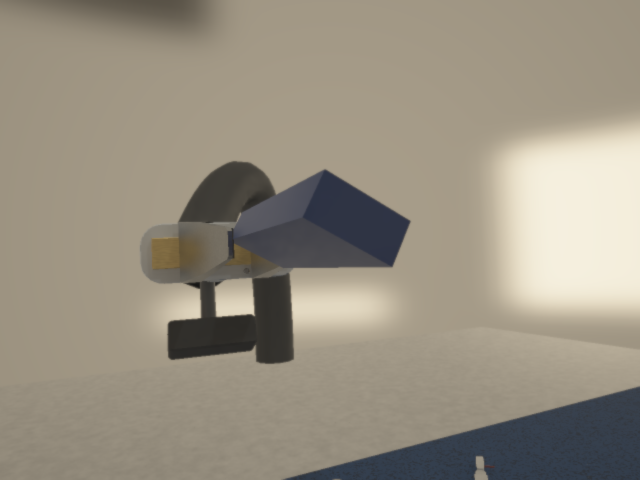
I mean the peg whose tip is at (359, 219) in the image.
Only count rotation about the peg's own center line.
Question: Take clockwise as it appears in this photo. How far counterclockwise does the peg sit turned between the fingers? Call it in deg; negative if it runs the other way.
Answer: -29

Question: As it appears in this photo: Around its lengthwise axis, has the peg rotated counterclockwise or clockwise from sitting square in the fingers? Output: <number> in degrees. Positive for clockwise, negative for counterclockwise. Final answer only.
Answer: 29

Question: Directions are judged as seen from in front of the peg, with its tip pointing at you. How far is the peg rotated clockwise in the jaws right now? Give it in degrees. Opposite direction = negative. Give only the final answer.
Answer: 29

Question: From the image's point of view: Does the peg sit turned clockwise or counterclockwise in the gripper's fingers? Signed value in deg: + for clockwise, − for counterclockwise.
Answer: 29
